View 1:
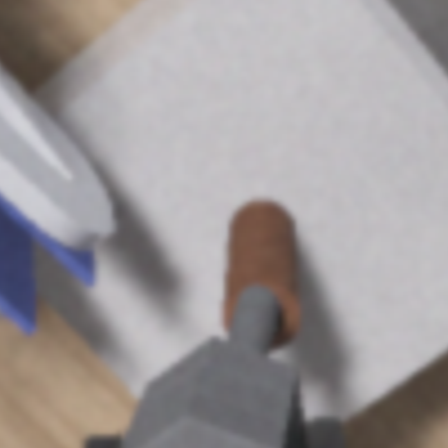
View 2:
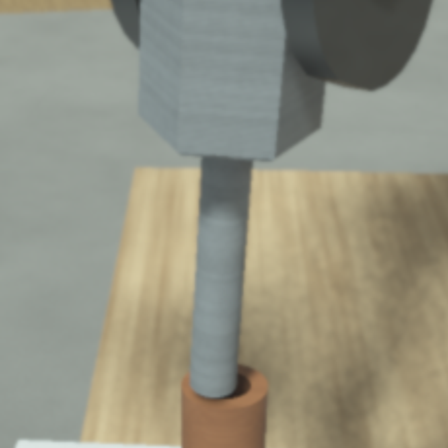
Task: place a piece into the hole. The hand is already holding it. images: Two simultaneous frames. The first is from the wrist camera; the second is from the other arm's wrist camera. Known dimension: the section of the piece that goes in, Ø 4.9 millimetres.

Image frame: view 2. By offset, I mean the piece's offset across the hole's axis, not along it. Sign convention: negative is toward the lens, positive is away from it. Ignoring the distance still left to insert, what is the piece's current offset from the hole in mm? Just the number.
-1.9

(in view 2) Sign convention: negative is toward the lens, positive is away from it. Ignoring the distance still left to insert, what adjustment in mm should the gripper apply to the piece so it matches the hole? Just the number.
1.9

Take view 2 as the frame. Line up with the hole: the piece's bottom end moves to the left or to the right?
Right

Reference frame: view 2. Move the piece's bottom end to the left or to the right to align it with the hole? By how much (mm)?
Right, 1.3 mm

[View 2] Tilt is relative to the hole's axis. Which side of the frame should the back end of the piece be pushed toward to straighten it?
Left

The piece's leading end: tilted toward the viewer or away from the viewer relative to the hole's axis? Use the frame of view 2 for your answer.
Away

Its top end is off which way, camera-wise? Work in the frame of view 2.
Toward the camera.
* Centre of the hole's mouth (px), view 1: (261, 318)
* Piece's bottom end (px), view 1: (258, 305)
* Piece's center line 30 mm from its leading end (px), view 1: (228, 415)
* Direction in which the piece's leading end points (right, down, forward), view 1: [0.18, -0.45, 0.88]
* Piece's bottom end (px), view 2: (212, 382)
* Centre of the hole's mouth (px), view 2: (224, 384)
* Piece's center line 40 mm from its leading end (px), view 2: (236, 20)
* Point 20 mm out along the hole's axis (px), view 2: (228, 214)
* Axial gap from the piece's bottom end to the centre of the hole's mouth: 1.4 mm
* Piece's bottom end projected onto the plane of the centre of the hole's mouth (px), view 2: (212, 394)
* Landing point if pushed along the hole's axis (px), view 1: (258, 300)
